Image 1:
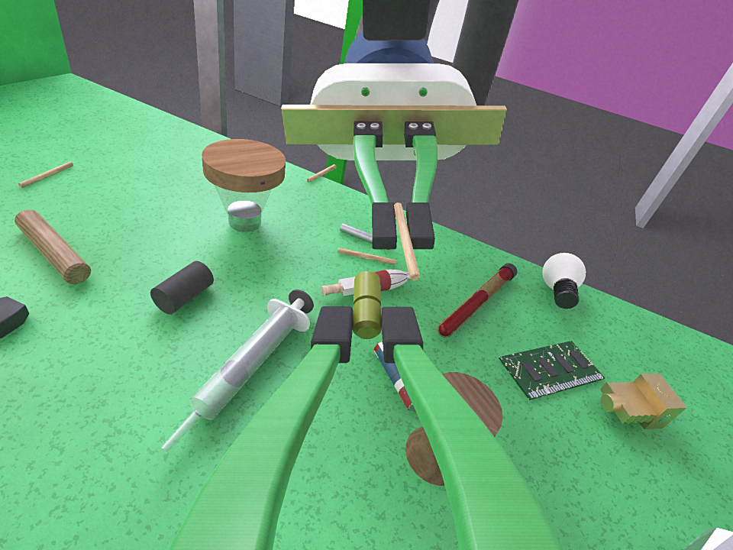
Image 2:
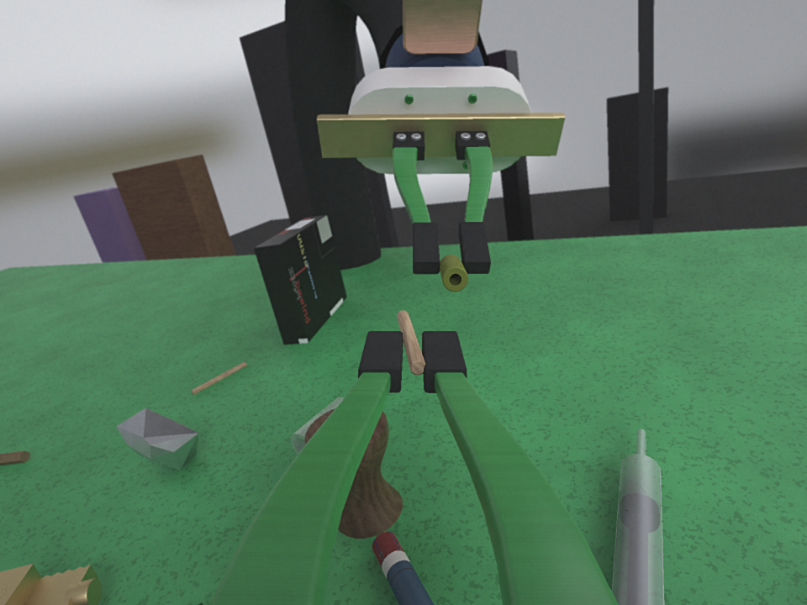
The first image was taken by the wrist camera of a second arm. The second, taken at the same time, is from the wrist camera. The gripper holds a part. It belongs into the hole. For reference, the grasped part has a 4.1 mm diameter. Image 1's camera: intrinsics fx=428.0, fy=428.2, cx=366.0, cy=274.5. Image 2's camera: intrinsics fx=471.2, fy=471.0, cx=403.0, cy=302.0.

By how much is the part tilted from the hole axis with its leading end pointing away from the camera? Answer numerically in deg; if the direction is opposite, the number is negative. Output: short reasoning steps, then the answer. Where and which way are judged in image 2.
Leading end at [402, 315]
30 mm back along its center line: [411, 345]
If it were straight, that would be at [400, 349]
The difference has a component of 2.1 px closer to the camera
At about 3.3 px/mm, that's 2.1 / 3.3 = 0.6 mm
Its tail end leans asin(0.6 / 30) = 1° that way, so its leading end points farther from the camera
Answer: 1
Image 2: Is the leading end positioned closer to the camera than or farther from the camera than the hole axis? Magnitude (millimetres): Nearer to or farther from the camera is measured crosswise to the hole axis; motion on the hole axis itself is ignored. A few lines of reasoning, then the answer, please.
Image 2: leading end at [402, 315], hole at [455, 279]
Image 1: leading end at [415, 277], hole at [367, 279]
Let g be the gap along the axis, d the offset away from image 2's camera, and s the offset to the right in image 2
s ≈ -19.9 mm
In image 2 it looks 5.5 mm out along the axis: 0.26 g + 0.94 d + 0.22 s = 5.5
In image 1 it looks 0.8 mm out along the axis: 0.71 g - 0.7 d + 0.09 s = 0.8
Solving: g = 11.0 mm, d = 7.5 mm
Answer: farther, 7.5 mm
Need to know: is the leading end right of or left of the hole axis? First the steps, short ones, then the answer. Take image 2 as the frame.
Leading end at [402, 315], hole at [455, 279]
Gap along the axis ≈ 11.0 mm
Pushed straight in, it lands at [403, 306]
Its miss has a component of 55.1 px left
Scale that way ≈ 2.77 px/mm
Offset = 55.1 / 2.77 = 19.9 mm
Answer: left
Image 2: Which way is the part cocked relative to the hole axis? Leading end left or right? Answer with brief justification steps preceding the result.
Leading end at [402, 315]
30 mm back along its center line: [411, 345]
If it were straight, that would be at [400, 349]
The difference has a component of 11.3 px right
At about 3.54 px/mm, that's 11.3 / 3.54 = 3.2 mm
Its tail end leans asin(3.2 / 30) = 6° that way, so its leading end points left
Answer: left
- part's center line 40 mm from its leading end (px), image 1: [399, 214]
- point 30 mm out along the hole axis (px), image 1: [367, 227]
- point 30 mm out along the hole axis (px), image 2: [464, 304]
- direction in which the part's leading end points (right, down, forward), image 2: [-0.09, -0.25, 0.96]
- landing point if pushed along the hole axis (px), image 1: [417, 298]
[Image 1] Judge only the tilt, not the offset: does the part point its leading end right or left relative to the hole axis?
right
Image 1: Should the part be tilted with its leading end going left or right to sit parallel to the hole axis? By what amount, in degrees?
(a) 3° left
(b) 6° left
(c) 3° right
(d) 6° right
b
